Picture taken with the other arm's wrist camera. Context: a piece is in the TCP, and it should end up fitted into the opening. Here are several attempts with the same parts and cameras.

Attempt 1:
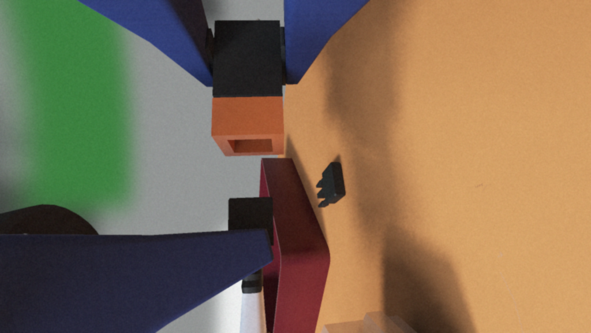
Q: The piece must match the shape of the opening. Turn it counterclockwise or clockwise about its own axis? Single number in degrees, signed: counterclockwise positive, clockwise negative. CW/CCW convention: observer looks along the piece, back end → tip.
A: 1.7
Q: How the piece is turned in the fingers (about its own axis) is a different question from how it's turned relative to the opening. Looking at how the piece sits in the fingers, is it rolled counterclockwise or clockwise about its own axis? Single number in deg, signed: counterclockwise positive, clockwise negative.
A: 2.4
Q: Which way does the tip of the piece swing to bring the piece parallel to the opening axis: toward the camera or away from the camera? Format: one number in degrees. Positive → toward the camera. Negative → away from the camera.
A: -0.7
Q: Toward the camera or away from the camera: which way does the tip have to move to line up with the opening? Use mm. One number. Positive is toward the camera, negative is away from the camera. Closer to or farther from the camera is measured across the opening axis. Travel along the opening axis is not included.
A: 0
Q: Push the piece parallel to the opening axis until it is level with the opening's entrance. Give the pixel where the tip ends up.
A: [251, 146]
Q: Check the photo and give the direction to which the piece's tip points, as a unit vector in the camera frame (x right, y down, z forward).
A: [-0.04, -0.97, 0.23]

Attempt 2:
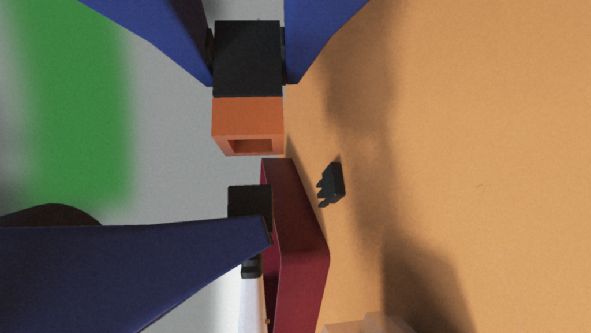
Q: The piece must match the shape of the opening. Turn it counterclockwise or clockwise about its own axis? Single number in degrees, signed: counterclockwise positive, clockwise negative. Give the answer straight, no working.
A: 0.0
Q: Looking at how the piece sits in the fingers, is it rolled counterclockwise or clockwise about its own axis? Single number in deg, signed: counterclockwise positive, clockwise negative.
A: 0.0
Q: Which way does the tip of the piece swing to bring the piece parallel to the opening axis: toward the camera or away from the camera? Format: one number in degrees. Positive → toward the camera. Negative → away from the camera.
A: 0.0
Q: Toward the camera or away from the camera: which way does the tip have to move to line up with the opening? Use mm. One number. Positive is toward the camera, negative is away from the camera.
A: 0
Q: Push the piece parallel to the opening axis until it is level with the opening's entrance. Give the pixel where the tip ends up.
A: [251, 146]
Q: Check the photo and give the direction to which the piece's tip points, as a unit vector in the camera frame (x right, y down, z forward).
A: [-0.04, -0.97, 0.24]

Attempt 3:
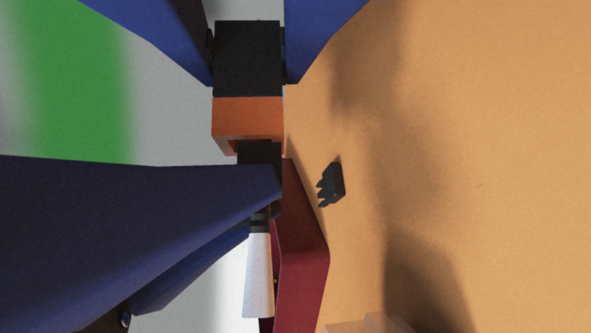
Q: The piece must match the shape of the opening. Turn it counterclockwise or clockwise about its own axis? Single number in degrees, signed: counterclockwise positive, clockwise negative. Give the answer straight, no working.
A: 0.6
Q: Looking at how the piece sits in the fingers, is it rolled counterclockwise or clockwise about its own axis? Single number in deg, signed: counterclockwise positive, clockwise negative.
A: 0.2
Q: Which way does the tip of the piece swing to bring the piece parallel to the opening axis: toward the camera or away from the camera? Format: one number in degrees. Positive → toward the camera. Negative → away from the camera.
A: 3.6
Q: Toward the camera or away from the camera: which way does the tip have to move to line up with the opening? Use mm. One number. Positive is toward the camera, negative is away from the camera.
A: -5
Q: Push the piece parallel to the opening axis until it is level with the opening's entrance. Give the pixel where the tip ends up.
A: [260, 142]
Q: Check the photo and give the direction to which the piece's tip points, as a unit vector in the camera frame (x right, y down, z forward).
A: [-0.03, -0.95, 0.31]

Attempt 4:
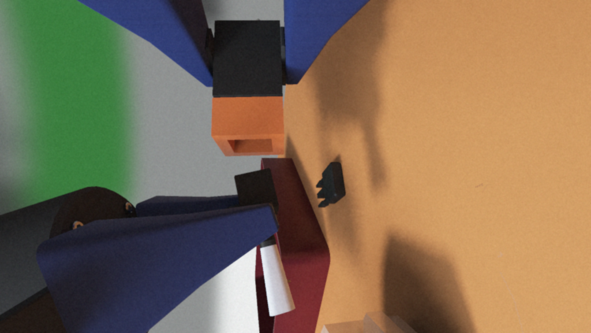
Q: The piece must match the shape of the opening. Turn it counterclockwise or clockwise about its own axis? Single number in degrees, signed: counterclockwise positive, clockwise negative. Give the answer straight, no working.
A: 2.3
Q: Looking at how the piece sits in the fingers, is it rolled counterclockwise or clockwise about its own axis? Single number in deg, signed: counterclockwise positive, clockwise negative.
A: -3.9
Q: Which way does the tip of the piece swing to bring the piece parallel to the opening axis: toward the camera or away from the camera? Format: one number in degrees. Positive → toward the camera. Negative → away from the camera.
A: 4.7
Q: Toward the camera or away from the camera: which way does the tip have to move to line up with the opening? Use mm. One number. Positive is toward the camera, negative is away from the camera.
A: 16
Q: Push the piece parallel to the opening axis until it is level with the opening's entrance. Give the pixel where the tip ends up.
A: [253, 158]
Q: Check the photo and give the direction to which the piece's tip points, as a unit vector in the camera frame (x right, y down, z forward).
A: [-0.25, -0.93, 0.29]

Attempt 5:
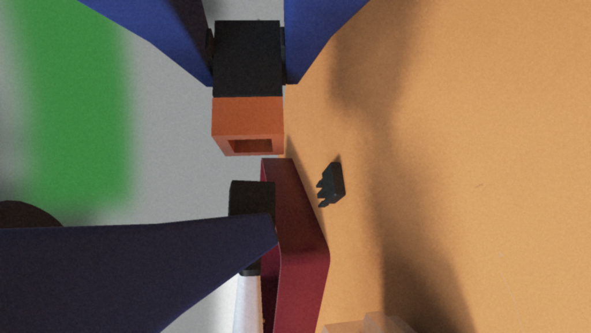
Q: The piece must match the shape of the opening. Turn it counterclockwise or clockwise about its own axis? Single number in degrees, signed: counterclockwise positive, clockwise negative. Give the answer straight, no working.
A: 12.8
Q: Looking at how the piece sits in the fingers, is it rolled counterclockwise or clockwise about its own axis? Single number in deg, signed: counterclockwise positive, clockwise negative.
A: 0.0
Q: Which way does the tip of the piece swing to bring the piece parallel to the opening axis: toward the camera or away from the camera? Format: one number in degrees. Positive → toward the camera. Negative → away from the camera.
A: 0.9
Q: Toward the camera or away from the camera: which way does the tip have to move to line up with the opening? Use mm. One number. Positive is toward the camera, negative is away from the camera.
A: -2
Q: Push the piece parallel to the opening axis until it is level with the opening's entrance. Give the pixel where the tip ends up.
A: [251, 144]
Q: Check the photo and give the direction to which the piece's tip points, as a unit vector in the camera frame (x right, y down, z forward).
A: [-0.01, -0.96, 0.26]

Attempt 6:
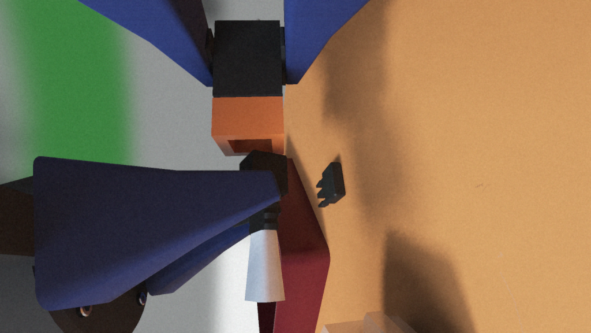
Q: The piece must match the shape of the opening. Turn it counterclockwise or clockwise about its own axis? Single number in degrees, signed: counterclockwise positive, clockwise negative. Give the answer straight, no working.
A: 27.9
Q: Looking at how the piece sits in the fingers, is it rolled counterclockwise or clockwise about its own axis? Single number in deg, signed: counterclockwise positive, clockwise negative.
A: -27.9
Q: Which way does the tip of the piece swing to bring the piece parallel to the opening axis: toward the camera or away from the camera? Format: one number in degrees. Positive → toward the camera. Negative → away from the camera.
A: 7.1
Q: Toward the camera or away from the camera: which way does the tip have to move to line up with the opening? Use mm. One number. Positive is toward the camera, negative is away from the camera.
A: 10
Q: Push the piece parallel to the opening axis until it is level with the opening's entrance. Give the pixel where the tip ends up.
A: [262, 153]
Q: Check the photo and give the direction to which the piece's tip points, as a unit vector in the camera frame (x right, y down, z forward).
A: [-0.05, -0.93, 0.36]

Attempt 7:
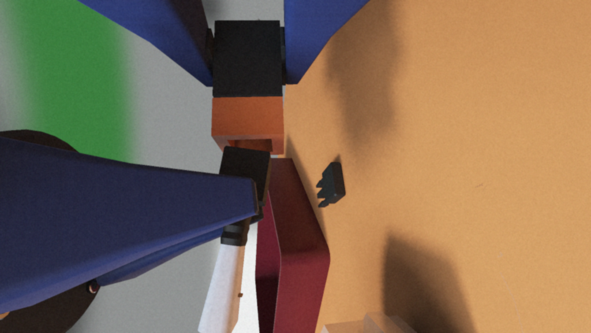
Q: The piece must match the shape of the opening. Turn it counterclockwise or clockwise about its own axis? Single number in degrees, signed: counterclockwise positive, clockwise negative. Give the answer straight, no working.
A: 0.0
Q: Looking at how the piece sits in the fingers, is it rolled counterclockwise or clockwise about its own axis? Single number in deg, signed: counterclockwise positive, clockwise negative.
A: 0.0
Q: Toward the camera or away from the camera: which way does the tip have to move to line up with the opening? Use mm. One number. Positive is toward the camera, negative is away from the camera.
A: -9
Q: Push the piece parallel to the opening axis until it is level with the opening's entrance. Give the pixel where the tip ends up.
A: [250, 138]
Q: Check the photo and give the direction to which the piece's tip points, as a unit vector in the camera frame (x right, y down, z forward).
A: [0.13, -0.96, 0.25]

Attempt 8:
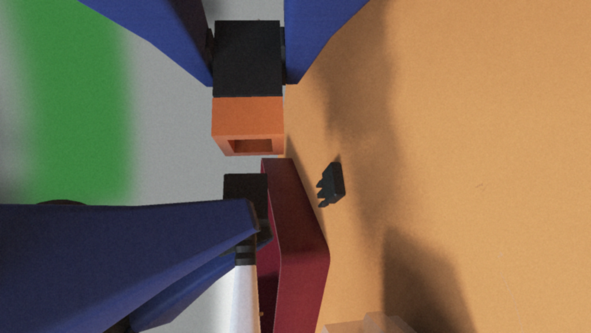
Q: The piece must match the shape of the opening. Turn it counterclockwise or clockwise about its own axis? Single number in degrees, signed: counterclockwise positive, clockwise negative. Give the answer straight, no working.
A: 3.4
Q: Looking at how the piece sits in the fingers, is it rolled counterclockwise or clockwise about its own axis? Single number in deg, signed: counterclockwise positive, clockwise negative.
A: -12.3
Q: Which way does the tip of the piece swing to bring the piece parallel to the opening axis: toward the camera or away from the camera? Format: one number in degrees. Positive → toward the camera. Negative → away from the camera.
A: 6.8
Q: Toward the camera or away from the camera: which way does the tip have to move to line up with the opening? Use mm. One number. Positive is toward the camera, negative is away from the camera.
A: 0
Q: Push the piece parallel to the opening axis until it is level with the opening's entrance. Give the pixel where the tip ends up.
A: [247, 146]
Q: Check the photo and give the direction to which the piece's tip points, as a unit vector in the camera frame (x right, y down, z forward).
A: [-0.05, -0.93, 0.36]
